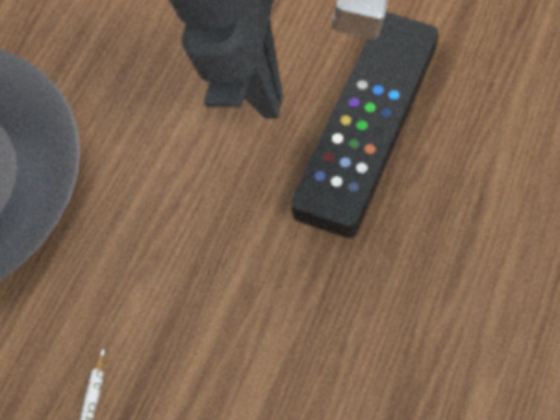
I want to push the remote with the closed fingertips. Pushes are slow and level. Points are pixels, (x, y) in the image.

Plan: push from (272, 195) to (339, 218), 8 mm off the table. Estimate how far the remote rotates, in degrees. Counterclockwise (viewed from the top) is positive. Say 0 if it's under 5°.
18
